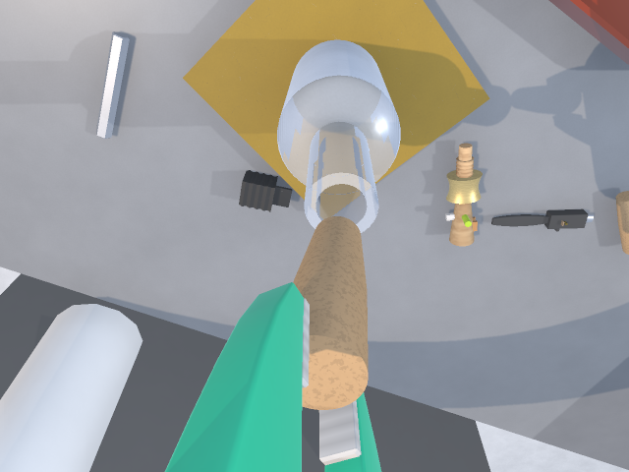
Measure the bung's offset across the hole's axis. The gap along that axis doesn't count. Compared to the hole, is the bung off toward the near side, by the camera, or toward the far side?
Toward the near side, 6.9 mm.

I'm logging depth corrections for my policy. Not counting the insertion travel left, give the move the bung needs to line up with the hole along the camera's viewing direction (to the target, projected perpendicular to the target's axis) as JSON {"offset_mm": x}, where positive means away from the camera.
{"offset_mm": 6.9}

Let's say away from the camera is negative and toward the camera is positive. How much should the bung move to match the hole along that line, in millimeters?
-6.9 mm

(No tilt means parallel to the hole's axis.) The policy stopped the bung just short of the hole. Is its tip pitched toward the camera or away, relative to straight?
Its tip is pitched away from the camera.

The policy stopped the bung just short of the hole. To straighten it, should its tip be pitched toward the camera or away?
Its tip should be pitched toward the camera.

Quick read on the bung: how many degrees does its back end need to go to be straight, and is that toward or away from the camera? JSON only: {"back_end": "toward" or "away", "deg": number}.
{"back_end": "away", "deg": 4}

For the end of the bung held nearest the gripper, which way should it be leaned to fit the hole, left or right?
right

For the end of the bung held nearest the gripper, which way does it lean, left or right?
left

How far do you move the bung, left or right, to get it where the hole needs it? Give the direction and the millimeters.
1.3 mm right

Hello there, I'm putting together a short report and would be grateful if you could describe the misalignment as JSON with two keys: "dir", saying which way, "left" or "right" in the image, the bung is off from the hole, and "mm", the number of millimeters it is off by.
{"dir": "left", "mm": 1.3}

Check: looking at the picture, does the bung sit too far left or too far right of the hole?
Too far left
